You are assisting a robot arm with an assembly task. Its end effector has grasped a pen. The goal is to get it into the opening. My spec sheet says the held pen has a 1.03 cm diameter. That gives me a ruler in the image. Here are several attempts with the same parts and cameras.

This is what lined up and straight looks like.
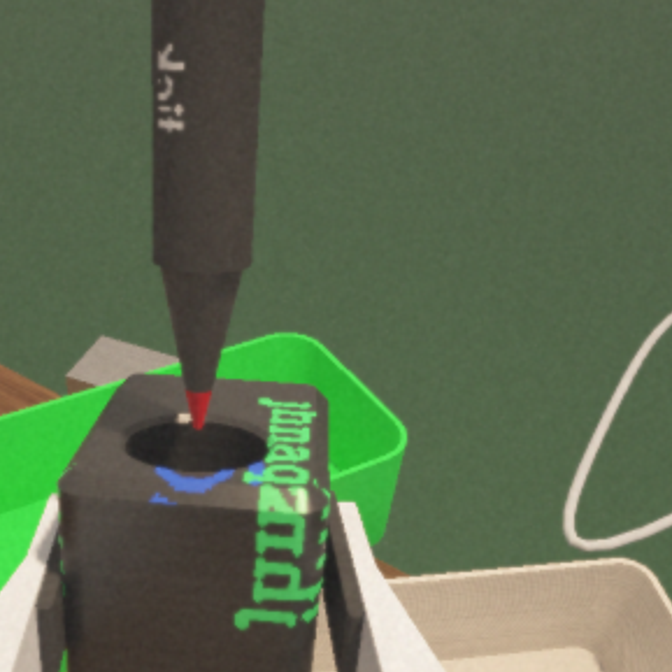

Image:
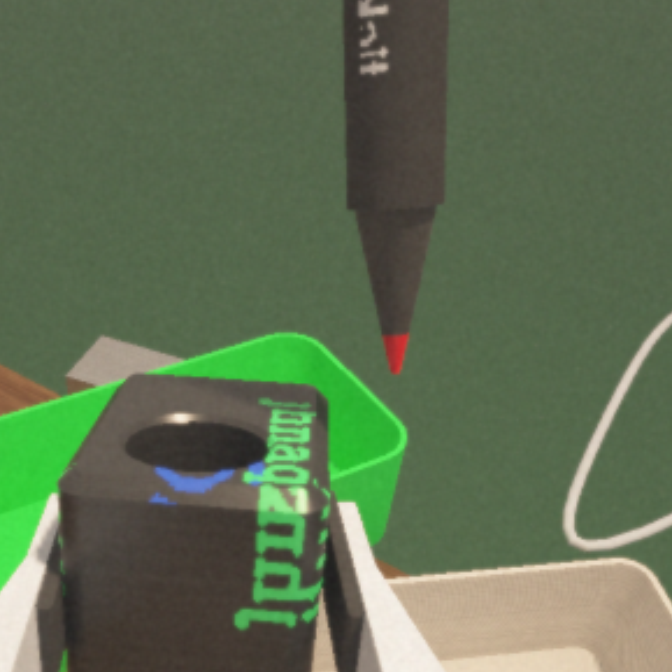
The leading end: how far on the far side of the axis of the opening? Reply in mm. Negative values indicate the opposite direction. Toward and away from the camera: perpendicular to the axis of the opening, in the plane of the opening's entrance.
7.2

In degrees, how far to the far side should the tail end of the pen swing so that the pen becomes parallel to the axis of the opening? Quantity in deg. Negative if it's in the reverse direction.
-4

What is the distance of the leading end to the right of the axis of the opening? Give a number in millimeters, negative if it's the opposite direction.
21.8

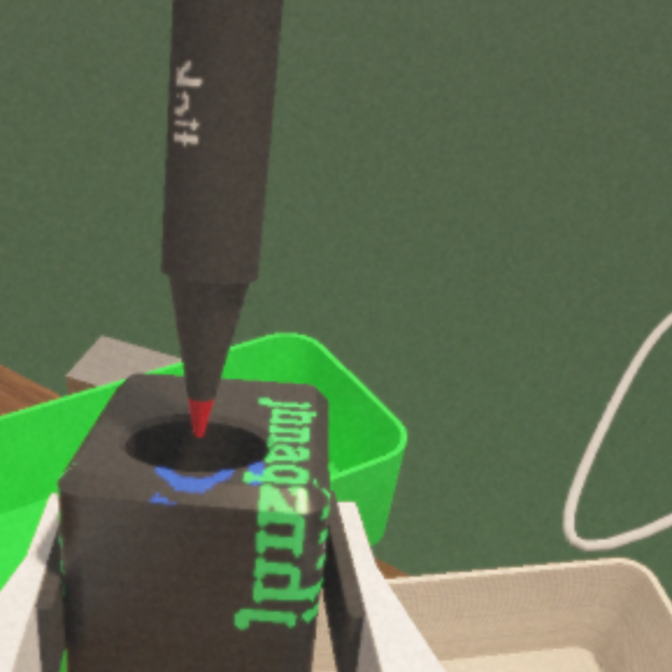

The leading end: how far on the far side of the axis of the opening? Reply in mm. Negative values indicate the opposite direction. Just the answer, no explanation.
1.2

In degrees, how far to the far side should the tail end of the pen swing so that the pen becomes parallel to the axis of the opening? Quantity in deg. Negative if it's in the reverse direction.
-1

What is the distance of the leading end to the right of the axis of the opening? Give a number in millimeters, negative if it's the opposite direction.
0.1

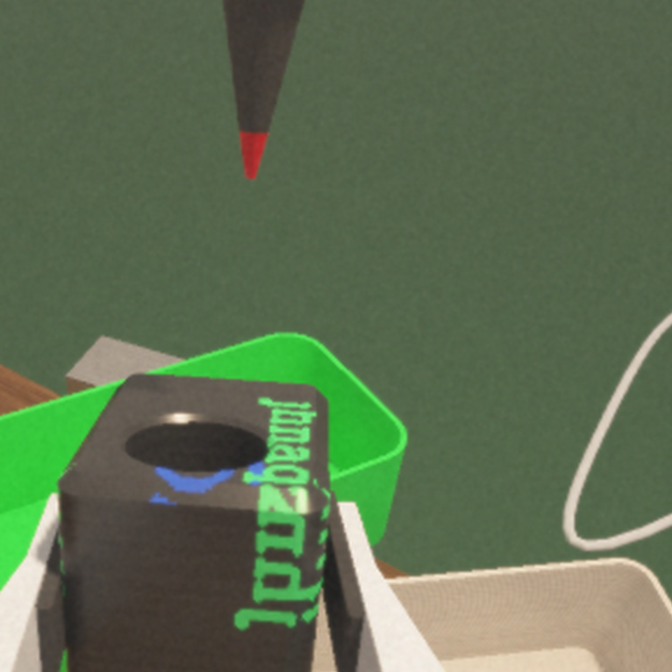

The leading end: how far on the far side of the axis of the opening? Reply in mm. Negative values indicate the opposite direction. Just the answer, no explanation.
7.7

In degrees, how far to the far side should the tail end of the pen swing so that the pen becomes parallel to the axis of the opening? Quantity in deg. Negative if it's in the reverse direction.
2

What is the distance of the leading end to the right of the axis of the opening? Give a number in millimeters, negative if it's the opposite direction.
4.7

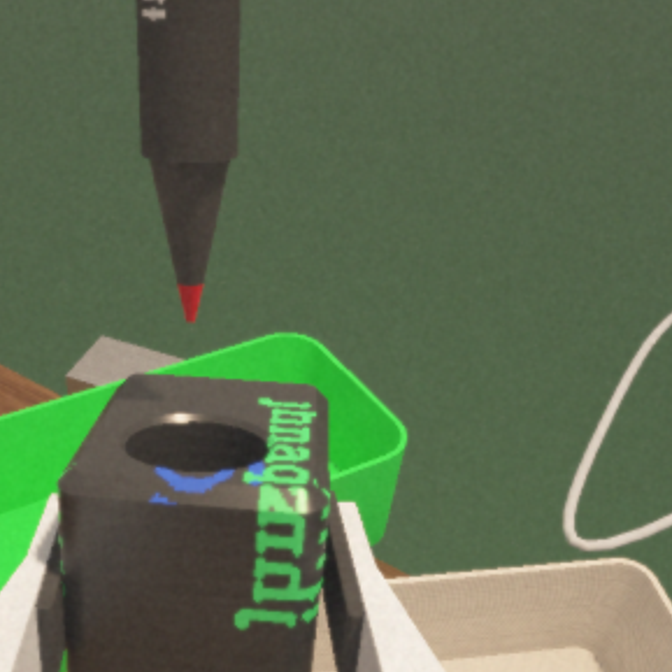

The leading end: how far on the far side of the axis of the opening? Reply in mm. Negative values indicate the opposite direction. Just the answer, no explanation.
9.8

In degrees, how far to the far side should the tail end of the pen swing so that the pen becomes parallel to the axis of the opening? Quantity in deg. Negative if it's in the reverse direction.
4

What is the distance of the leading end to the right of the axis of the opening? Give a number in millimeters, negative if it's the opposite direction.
-1.1

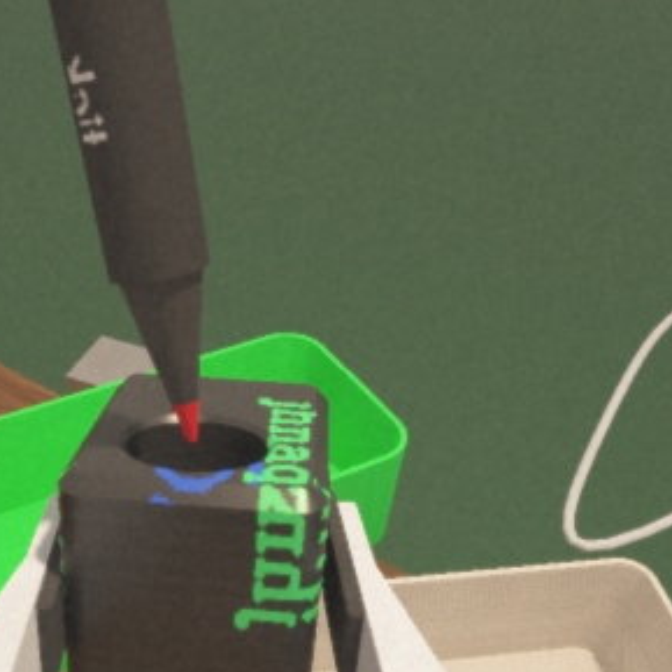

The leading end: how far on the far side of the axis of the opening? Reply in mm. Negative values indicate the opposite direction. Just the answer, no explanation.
-4.3

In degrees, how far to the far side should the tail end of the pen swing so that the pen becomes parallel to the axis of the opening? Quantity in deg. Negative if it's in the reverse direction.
-2

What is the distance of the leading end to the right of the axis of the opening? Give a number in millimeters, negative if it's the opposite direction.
-0.6

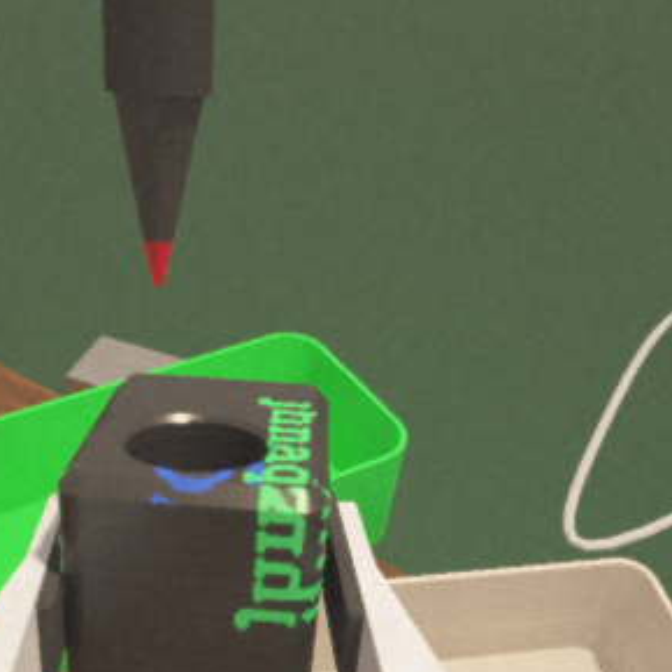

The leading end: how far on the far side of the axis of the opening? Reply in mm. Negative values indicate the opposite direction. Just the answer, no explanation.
0.6

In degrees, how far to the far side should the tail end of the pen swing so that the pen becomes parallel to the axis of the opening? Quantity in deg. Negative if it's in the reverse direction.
0

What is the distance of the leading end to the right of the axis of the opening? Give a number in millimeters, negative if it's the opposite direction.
-4.5
